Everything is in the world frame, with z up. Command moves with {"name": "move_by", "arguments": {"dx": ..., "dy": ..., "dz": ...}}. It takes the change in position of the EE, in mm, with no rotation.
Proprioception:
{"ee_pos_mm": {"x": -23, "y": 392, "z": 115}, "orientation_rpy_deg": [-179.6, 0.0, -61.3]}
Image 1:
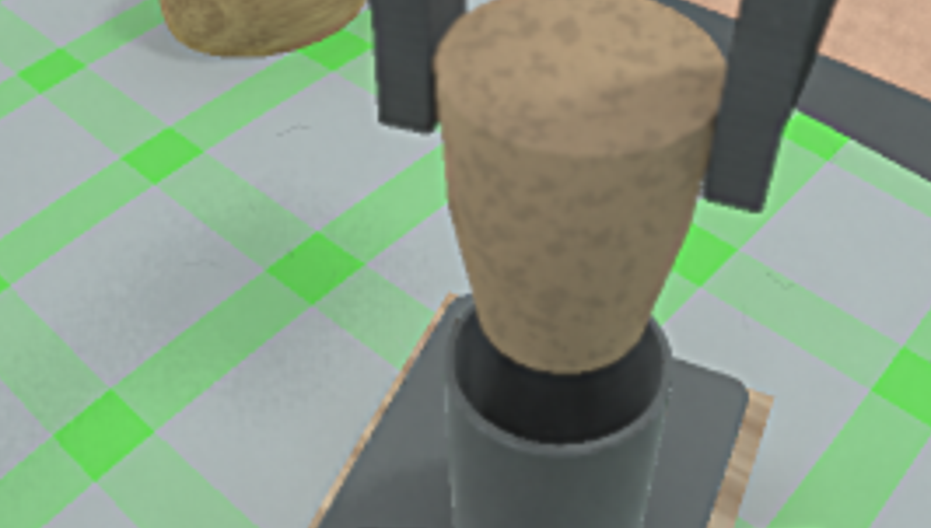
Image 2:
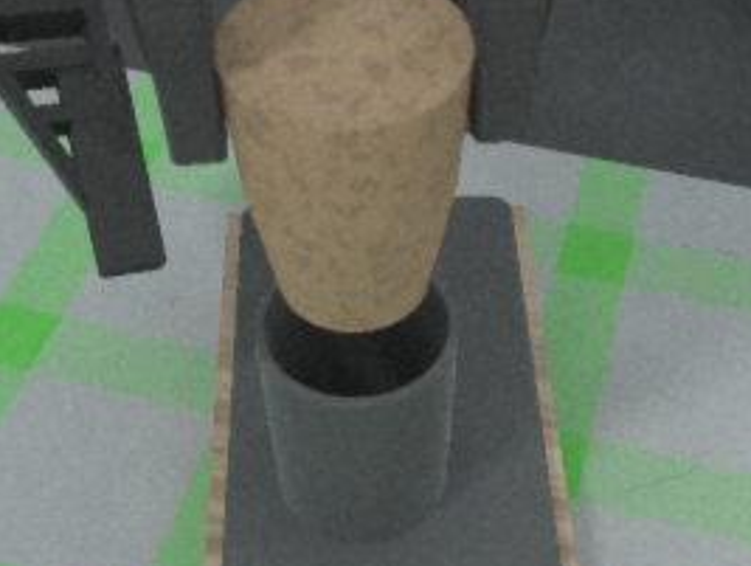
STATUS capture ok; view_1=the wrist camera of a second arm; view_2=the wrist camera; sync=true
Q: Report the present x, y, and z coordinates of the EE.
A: {"x": -23, "y": 392, "z": 115}

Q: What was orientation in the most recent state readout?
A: [-179.6, 0.0, -61.3]

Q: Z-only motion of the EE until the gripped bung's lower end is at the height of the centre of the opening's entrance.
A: {"name": "move_by", "arguments": {"dx": 0, "dy": 0, "dz": -9}}
